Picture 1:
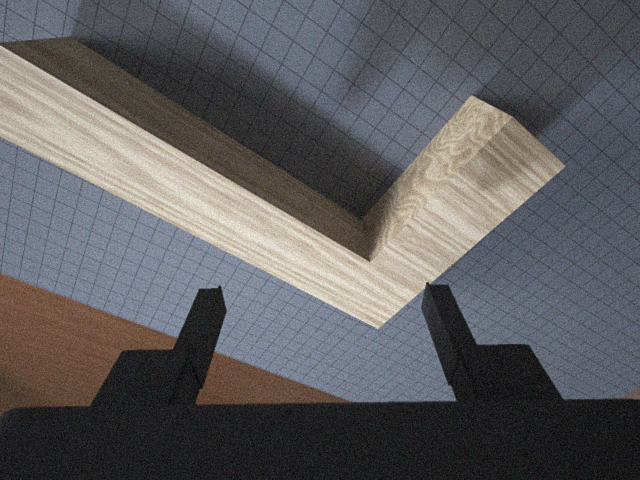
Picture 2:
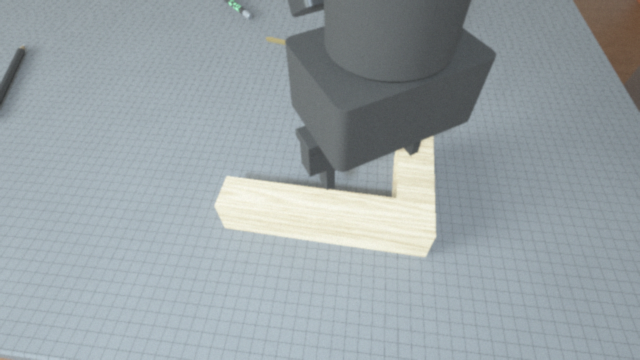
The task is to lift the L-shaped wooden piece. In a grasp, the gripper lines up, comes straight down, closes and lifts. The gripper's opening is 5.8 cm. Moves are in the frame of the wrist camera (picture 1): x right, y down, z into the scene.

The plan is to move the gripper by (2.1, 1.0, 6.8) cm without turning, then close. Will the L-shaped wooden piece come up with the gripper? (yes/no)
no

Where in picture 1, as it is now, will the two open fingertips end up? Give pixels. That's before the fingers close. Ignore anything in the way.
(306, 293) and (423, 291)

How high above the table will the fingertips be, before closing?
1.4 cm

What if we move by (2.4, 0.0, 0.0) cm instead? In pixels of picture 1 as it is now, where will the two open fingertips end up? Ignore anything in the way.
(306, 298) and (505, 295)

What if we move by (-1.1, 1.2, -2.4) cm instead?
(143, 369) and (406, 365)

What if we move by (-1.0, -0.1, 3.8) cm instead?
(226, 278) and (369, 276)
